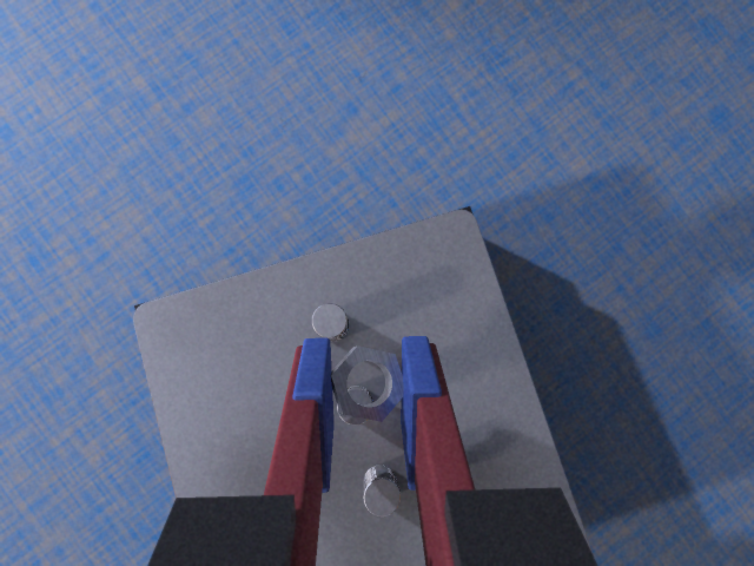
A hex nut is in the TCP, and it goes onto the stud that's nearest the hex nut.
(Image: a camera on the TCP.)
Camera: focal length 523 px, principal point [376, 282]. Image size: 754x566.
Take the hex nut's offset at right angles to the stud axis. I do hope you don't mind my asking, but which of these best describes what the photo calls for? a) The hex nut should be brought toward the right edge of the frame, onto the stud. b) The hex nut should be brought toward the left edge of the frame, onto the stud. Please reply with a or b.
b

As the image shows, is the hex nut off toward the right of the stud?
Yes

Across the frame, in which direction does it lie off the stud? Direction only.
right

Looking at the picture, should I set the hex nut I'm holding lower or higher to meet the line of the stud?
lower

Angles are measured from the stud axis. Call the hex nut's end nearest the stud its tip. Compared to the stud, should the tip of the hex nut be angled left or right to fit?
Right.

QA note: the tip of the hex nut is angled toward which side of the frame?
Left

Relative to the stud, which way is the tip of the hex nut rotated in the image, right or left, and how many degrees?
Left, 9 degrees
